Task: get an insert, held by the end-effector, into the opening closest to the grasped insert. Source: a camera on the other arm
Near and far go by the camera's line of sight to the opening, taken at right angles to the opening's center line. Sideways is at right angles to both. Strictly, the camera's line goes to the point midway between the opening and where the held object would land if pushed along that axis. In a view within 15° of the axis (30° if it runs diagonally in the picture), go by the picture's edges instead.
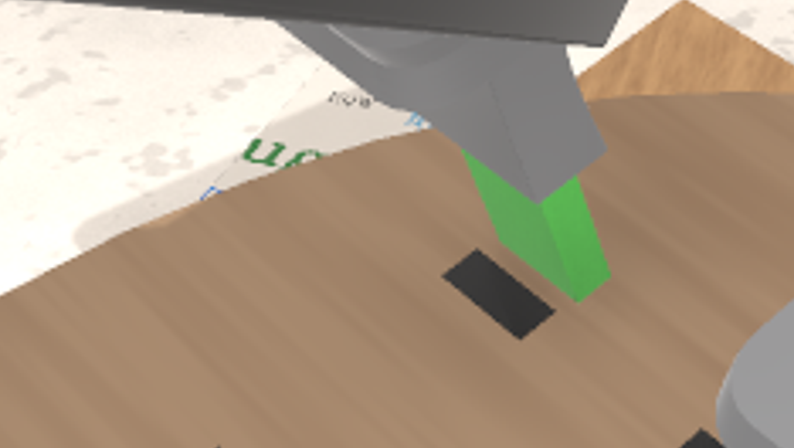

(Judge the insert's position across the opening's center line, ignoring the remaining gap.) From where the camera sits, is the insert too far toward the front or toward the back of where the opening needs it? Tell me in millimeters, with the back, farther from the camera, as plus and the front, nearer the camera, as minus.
+1.0 mm
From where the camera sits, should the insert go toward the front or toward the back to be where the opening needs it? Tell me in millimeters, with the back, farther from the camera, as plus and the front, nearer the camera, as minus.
-1.0 mm
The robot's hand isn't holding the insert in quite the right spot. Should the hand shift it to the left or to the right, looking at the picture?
It should shift it to the left.
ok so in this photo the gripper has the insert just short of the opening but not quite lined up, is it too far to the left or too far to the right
too far to the right
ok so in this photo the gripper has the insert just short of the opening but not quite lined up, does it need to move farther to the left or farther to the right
farther to the left
